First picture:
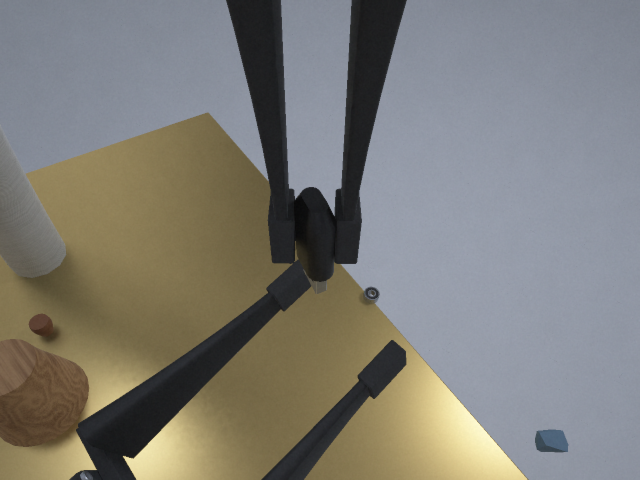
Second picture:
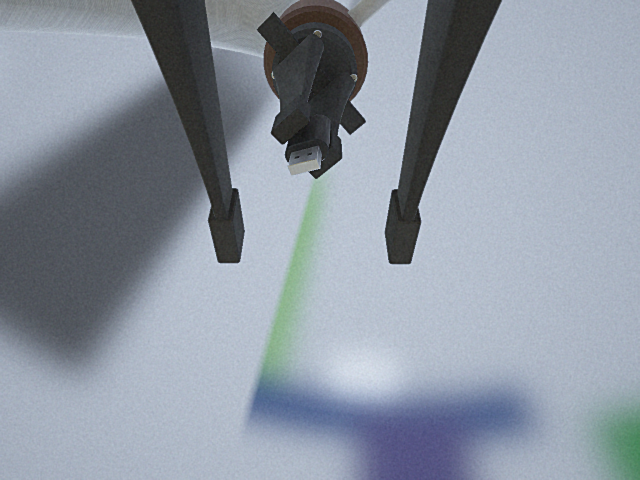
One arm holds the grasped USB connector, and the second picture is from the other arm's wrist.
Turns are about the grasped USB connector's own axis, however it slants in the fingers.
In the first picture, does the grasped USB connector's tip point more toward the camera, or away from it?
Away
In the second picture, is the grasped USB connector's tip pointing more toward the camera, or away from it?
Toward
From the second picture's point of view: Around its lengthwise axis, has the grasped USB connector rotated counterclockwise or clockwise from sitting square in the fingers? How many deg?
Clockwise, 25°
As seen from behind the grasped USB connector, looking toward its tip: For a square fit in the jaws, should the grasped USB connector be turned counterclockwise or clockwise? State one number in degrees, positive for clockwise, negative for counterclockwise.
25
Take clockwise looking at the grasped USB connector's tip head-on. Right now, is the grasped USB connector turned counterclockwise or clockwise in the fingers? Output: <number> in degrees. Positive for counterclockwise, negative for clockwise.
-25
